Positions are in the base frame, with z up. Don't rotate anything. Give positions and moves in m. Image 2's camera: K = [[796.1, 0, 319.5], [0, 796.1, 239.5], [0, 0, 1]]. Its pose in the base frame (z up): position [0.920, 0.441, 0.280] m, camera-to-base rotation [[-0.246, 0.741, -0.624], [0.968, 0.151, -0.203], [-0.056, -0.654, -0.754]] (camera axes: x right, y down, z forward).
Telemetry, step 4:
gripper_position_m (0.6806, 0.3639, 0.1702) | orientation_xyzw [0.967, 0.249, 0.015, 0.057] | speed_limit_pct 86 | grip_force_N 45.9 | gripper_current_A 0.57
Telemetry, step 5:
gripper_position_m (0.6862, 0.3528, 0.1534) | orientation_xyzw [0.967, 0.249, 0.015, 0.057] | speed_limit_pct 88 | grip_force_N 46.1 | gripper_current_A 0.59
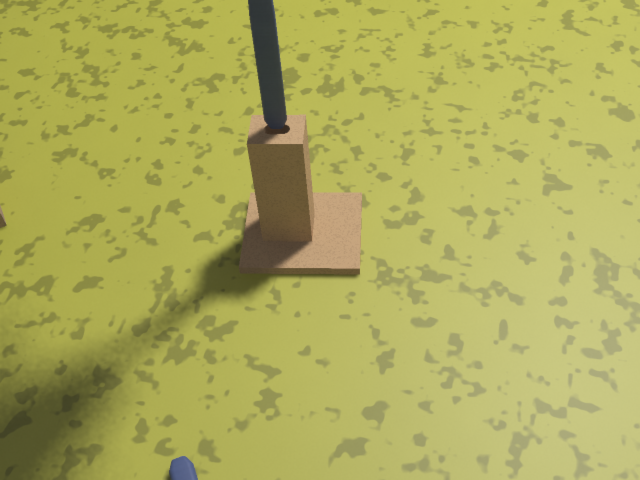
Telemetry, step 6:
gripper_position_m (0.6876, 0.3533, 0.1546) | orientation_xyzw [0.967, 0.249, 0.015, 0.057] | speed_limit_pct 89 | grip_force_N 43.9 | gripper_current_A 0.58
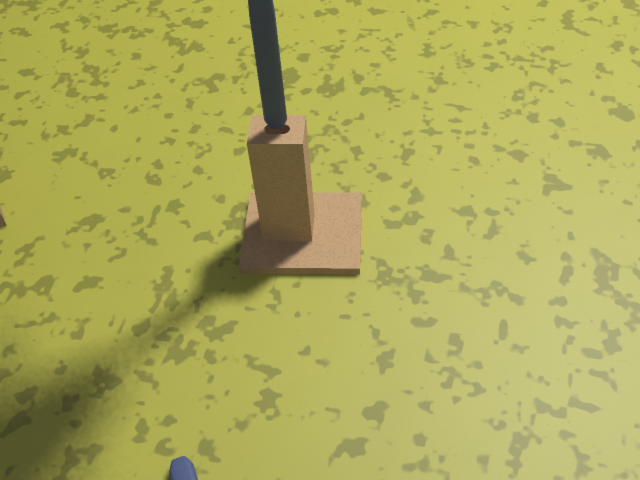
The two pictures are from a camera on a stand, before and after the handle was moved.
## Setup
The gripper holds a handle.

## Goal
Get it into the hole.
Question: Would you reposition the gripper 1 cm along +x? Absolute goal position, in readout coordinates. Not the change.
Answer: (0.6976, 0.3533, 0.1546)
